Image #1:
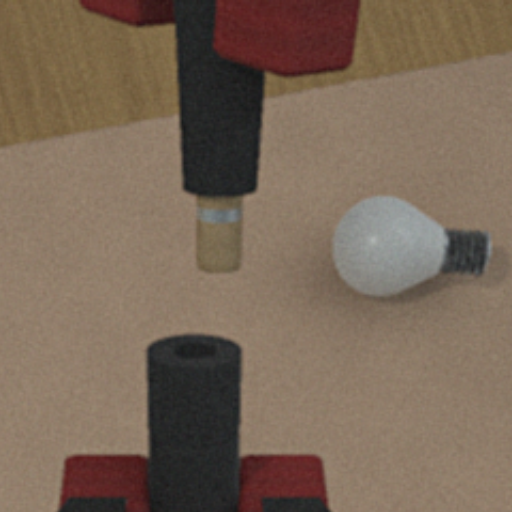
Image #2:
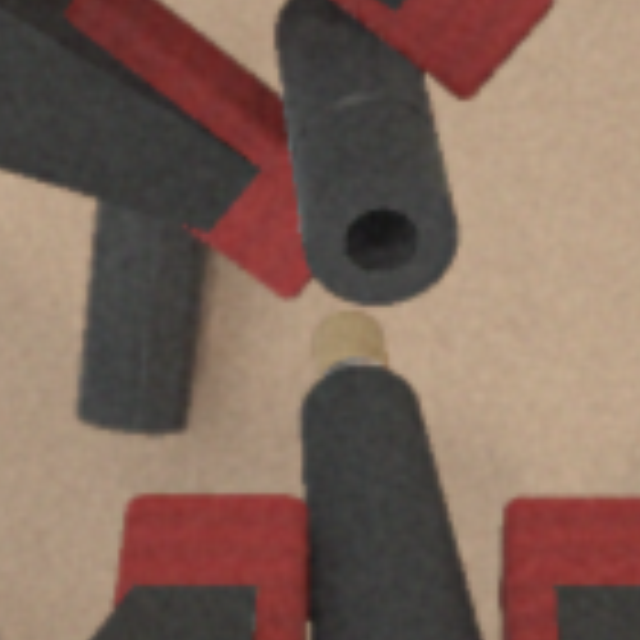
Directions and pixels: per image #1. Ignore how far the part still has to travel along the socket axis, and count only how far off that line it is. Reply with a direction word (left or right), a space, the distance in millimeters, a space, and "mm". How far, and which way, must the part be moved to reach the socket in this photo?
left 2.1 mm

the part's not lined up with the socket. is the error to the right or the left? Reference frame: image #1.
to the right

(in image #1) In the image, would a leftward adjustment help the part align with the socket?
Yes

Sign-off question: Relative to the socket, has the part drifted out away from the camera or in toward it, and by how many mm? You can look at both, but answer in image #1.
In toward the camera, 1.6 mm
